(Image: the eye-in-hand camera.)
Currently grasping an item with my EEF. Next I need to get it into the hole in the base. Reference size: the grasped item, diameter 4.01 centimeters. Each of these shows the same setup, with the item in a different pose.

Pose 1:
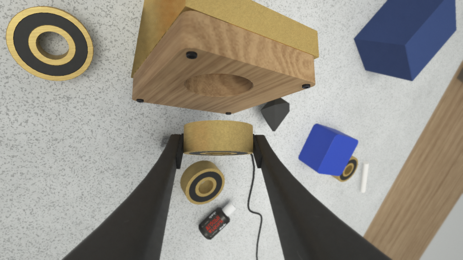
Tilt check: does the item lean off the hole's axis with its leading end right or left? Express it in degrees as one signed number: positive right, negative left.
0
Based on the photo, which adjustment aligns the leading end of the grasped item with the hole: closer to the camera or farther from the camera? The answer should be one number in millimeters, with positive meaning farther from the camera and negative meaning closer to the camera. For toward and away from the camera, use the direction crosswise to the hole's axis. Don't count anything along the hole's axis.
0.0

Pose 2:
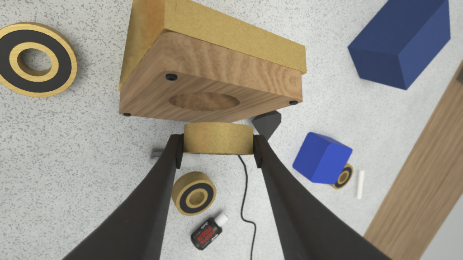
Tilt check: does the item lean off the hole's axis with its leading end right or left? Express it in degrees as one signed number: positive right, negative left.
2

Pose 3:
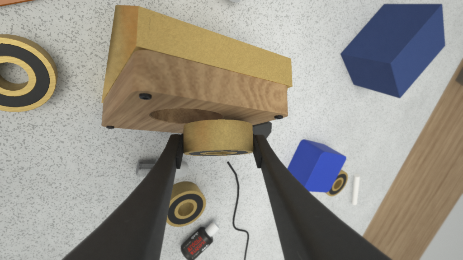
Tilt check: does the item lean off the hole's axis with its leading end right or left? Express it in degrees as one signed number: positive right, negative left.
-1

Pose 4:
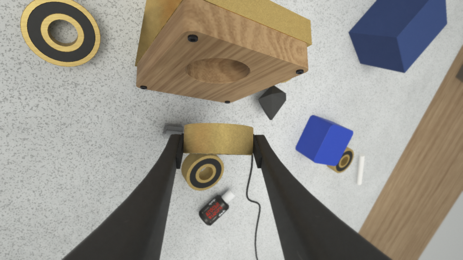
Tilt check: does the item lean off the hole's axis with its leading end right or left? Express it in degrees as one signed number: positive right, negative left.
2
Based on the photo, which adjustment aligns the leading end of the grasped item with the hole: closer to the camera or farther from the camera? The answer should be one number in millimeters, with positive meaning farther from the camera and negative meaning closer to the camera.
8.7

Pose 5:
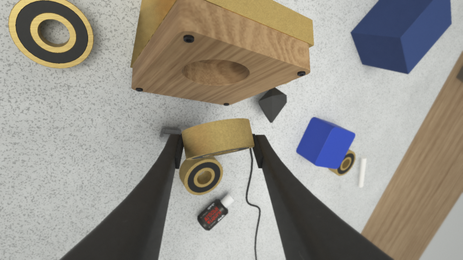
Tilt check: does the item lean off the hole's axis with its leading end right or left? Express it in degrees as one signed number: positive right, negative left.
-11
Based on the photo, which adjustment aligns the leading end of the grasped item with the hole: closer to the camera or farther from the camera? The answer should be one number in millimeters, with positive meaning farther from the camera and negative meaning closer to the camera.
2.3

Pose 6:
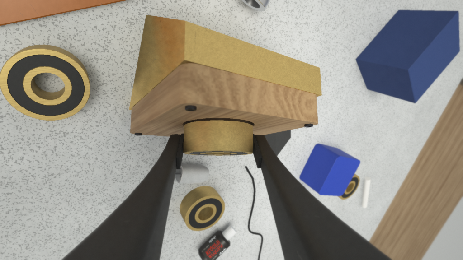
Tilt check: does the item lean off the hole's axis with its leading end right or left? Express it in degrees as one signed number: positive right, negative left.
0
